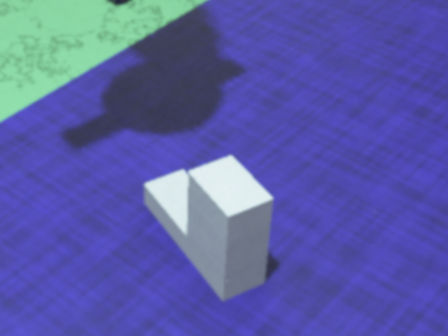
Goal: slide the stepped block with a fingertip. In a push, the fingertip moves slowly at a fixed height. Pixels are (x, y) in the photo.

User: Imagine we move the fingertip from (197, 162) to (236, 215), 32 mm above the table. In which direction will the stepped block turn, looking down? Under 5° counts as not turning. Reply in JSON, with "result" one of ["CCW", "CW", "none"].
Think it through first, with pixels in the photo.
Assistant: In the photo, it goes mostly down.
The center of mass is at (216, 223). Projected to the push's height, it's at (216, 212).
The push's line passes right of the center of mass.
Pushing down, right of the center of mass, turns it clockwise.
Answer: {"result": "CW"}
